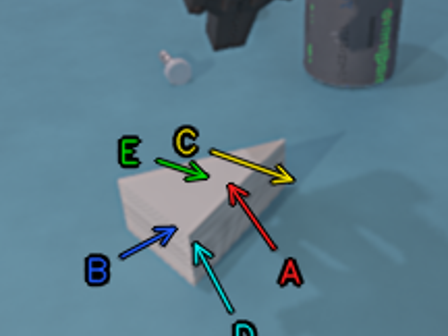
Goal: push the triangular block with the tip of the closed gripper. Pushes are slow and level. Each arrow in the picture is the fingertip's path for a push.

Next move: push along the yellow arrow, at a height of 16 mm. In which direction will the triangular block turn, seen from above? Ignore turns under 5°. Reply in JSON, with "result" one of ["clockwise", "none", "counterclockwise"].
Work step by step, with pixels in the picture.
The push goes from (212, 151) to (291, 179).
In the picture, it goes mostly right.
The center of mass is at (203, 206).
The push's line passes above the center of mass.
Pushing right, above the center of mass, turns it clockwise.
Answer: {"result": "clockwise"}
